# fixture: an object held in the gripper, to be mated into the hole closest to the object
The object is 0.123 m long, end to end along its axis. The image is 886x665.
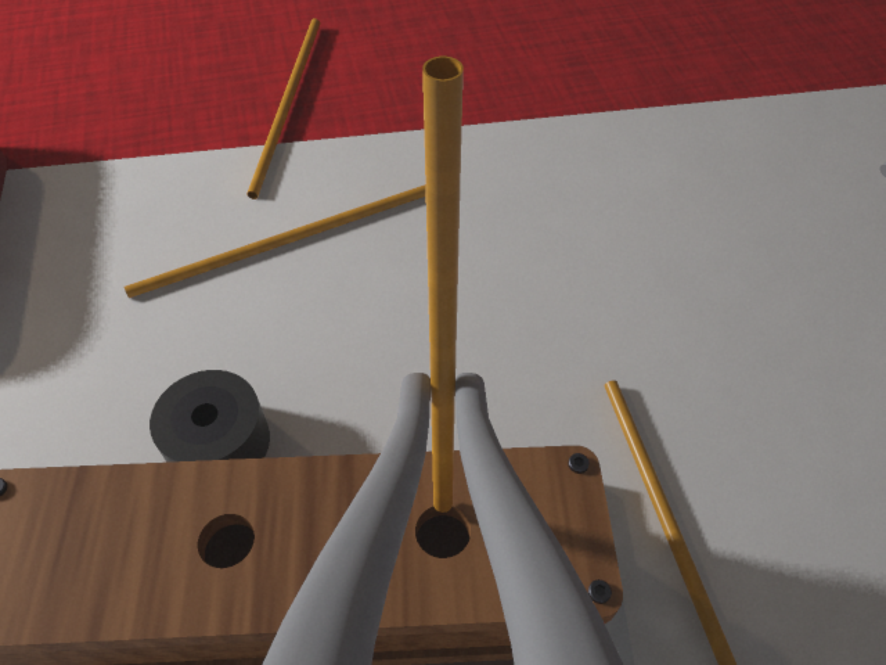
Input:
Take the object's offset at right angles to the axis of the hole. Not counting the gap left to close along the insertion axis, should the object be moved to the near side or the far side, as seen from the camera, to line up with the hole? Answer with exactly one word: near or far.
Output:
near
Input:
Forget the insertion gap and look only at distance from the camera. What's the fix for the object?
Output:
Move it toward the camera.
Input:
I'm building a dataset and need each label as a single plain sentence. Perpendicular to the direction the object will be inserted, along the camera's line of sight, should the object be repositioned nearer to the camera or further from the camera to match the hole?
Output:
It should be repositioned nearer to the camera.
